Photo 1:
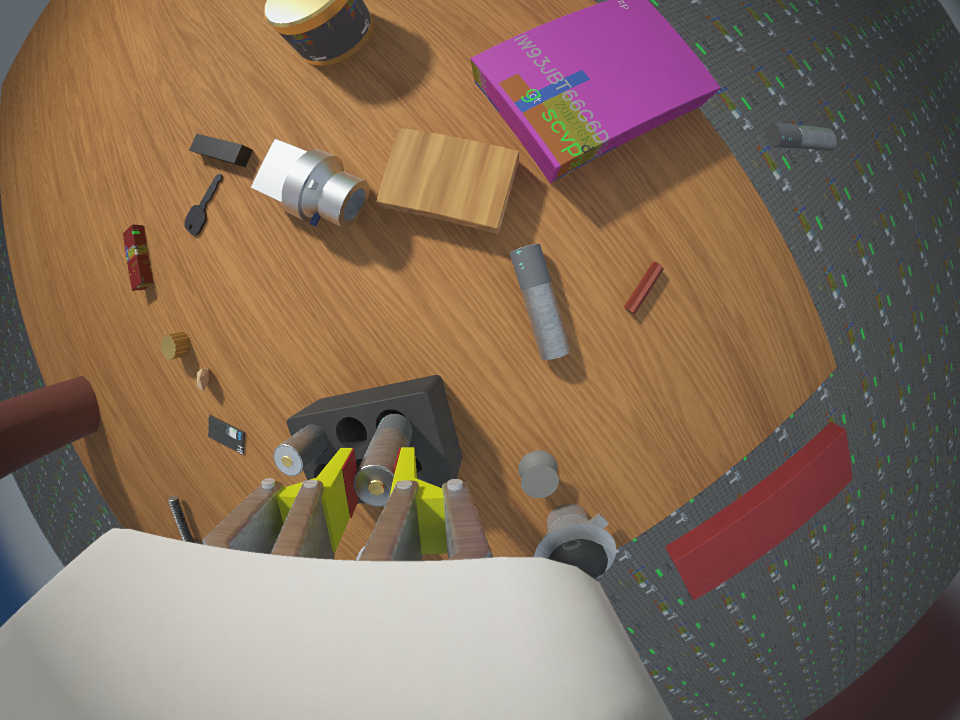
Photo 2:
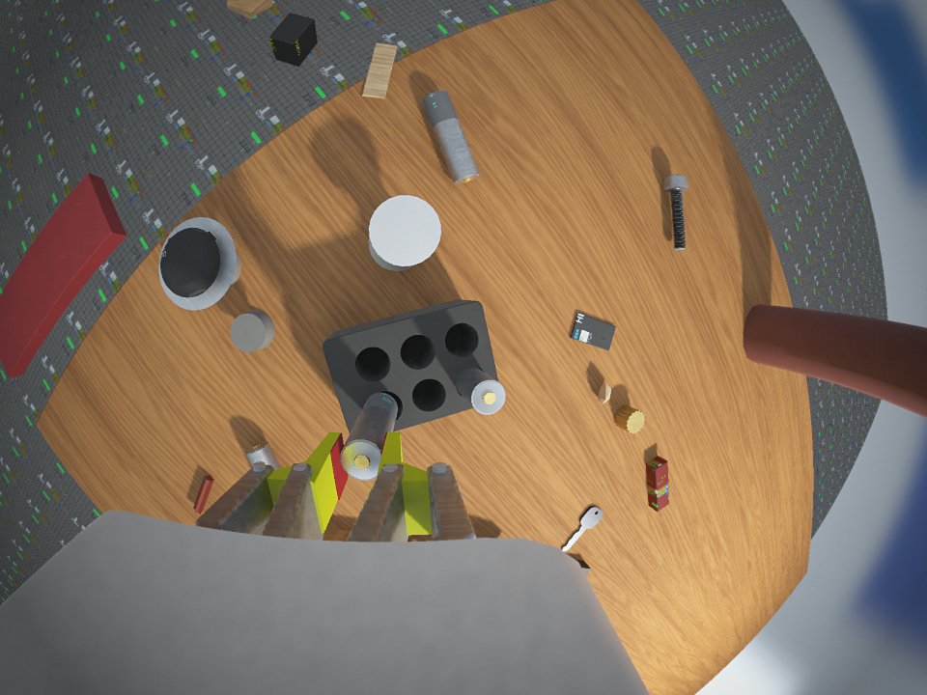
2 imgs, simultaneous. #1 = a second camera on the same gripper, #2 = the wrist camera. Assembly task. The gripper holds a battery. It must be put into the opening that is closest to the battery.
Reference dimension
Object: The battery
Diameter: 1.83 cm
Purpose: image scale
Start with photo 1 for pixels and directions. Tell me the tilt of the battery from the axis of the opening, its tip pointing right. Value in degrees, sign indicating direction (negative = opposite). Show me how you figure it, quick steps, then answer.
Tip at (395, 429)
50 mm back along its center line: (381, 470)
If it were straight, that would be at (363, 470)
The difference has a component of 18.1 px right
At about 2.25 px/mm, that's 18.1 / 2.25 = 8.0 mm
Its rear end leans asin(8.0 / 50) = 9° that way, so its tip points left
Answer: -9
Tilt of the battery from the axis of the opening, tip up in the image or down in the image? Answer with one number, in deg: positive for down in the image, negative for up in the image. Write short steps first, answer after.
Tip at (395, 429)
50 mm back along its center line: (381, 470)
If it were straight, that would be at (363, 470)
The difference has a component of 1.8 px up in the image
At about 2.14 px/mm, that's 1.8 / 2.14 = 0.8 mm
Its rear end leans asin(0.8 / 50) = 1° that way, so its tip points down in the image
Answer: +1
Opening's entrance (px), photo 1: (392, 426)
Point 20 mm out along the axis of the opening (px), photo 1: (381, 440)
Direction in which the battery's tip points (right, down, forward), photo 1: [-0.09, -0.17, 0.98]
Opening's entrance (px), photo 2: (385, 407)
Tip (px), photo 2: (381, 408)
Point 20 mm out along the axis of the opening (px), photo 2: (387, 419)
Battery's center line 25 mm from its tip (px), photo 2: (375, 424)
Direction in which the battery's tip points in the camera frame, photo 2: [-0.09, -0.17, 0.98]
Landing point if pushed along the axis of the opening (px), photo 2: (381, 406)
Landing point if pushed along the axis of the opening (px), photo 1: (396, 427)
